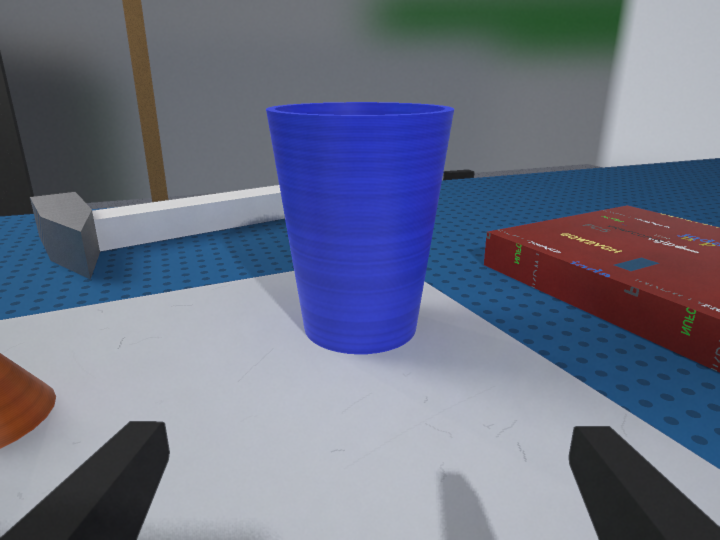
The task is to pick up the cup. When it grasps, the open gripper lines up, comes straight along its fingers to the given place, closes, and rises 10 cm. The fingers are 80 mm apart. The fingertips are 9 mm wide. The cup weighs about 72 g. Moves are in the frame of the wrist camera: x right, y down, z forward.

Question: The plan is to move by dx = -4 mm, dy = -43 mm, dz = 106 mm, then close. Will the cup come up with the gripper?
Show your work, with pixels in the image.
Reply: Open fingertips: [253, 245] and [452, 246]
Their height above the table: 51 mm
Way in: clear.
The fingers overlap it by 5 mm from their tips.
They only catch its edge, so the first finger pushes it aside.
Answer: No
